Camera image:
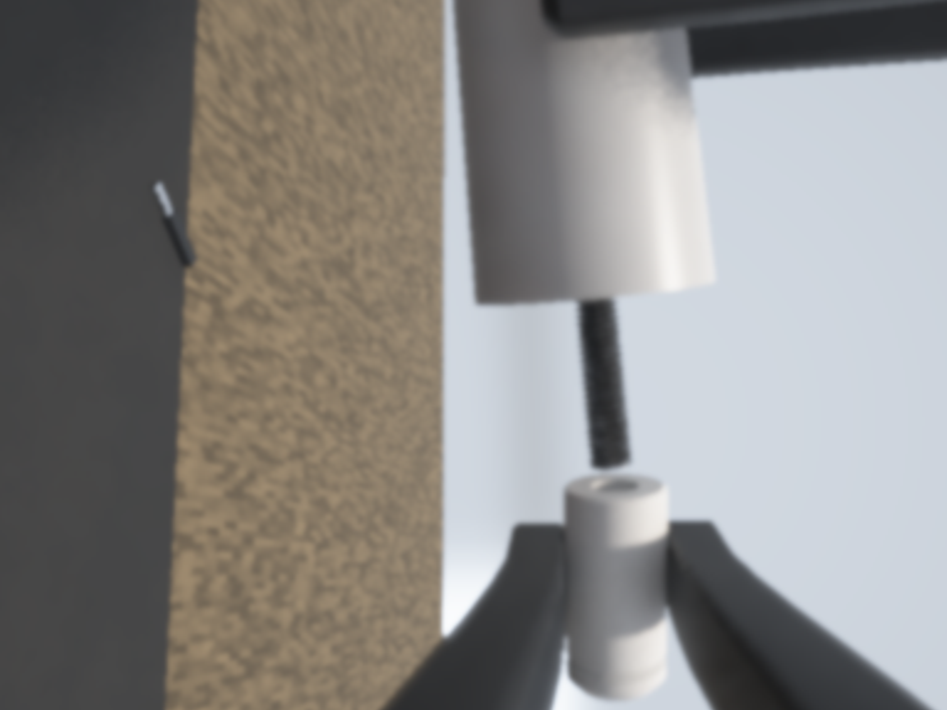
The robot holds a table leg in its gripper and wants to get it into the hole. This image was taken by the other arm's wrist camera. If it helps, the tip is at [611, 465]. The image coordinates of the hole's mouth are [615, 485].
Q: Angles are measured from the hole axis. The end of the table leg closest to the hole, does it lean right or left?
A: It leans right.
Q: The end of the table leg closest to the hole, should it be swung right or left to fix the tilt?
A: It should be swung left.
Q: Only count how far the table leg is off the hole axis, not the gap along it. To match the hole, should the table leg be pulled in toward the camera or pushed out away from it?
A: Pushed out
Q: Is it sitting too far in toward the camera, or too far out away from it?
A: Too far in toward the camera
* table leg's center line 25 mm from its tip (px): [593, 277]
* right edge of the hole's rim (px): [638, 485]
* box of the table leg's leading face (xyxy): [590, 459, 632, 470]
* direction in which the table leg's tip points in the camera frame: [0.09, 0.98, 0.19]
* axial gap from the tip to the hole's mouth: 0.35 cm
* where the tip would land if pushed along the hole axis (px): [611, 490]
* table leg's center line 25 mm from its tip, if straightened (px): [610, 277]
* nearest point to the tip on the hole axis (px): [615, 461]
